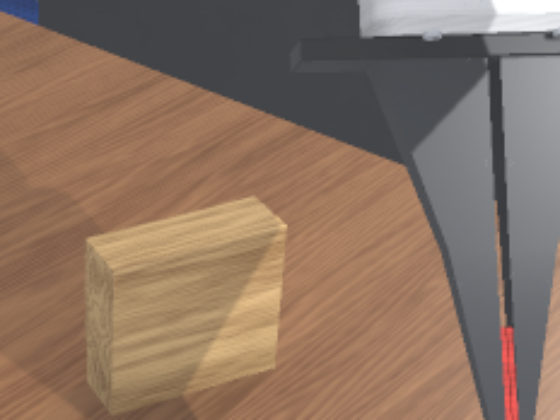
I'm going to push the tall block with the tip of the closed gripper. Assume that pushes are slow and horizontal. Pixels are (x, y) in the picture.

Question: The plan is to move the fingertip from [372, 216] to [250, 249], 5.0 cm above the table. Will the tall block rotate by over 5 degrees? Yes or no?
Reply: No
